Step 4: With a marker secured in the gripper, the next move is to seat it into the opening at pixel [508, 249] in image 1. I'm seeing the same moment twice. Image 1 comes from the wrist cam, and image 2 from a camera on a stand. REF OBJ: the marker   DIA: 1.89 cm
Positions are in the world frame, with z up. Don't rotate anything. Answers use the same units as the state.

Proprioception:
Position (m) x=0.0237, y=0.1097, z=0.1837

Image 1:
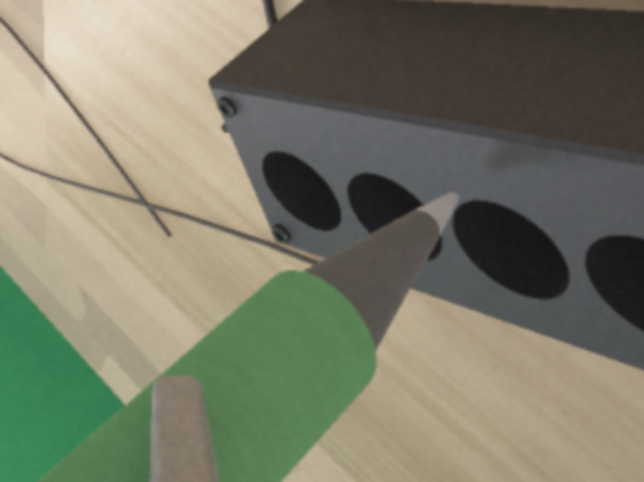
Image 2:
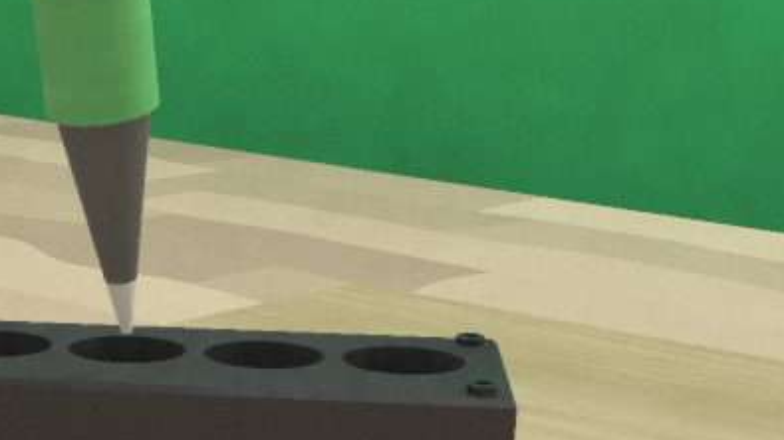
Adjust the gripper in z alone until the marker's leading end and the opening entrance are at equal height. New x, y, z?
x=0.0237, y=0.1097, z=0.1766
